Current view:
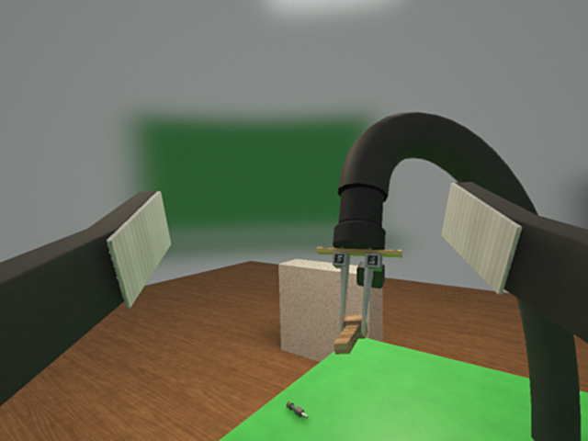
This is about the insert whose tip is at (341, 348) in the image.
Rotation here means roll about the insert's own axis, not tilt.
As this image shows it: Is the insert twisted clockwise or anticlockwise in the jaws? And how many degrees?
anticlockwise, 11°

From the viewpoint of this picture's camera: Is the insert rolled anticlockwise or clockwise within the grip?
anticlockwise

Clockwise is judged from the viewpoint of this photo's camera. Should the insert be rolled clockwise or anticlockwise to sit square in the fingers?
clockwise
